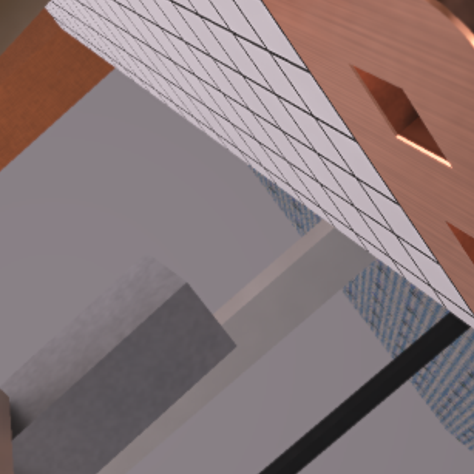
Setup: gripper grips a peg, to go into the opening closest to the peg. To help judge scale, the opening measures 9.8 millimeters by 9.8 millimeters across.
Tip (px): (191, 298)
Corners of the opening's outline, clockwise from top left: (350, 65), (402, 90), (449, 165), (396, 136)
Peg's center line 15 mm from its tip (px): (79, 400)
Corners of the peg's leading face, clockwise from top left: (147, 252), (186, 281), (237, 346), (195, 313)
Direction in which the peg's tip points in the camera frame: [0.74, -0.67, 0.00]
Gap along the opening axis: 27 mm
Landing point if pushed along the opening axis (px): (399, 117)
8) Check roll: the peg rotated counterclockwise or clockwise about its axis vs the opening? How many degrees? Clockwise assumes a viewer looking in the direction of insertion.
1° counterclockwise
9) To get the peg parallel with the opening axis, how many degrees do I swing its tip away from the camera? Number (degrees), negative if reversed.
-5
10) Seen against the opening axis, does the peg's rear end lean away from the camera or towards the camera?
Towards
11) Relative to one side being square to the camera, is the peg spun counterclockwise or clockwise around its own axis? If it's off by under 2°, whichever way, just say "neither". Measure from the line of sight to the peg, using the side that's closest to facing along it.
Clockwise
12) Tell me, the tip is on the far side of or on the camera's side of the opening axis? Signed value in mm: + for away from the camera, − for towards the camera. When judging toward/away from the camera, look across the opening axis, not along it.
1
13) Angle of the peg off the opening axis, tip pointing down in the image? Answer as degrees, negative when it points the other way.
-1
